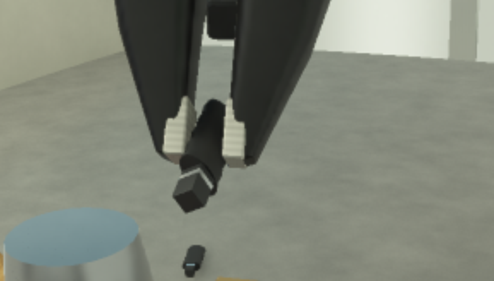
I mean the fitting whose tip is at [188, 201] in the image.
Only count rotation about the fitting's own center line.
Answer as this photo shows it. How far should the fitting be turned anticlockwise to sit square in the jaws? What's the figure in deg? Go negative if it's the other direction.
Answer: -31
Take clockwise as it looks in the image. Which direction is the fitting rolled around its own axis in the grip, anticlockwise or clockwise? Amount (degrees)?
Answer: 31° anticlockwise
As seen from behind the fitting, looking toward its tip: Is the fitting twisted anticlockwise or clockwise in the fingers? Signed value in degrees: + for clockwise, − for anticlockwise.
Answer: +31
